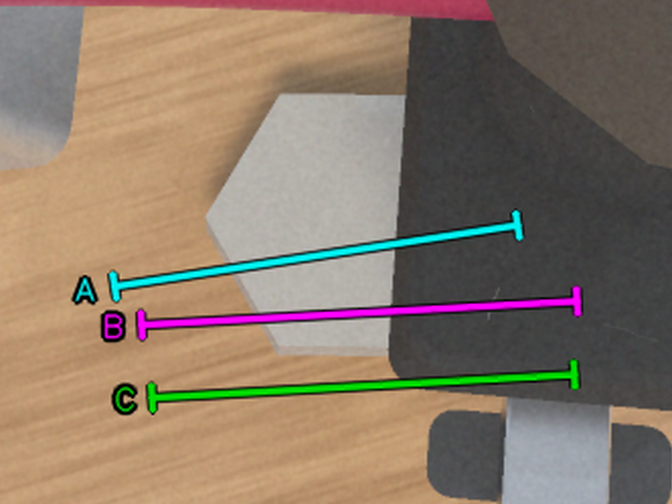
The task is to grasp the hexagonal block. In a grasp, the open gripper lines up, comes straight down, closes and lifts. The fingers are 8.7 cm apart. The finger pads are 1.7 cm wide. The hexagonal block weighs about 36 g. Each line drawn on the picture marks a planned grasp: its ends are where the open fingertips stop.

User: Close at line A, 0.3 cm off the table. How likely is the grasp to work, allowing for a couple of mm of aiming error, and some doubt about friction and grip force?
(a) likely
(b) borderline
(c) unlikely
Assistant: a
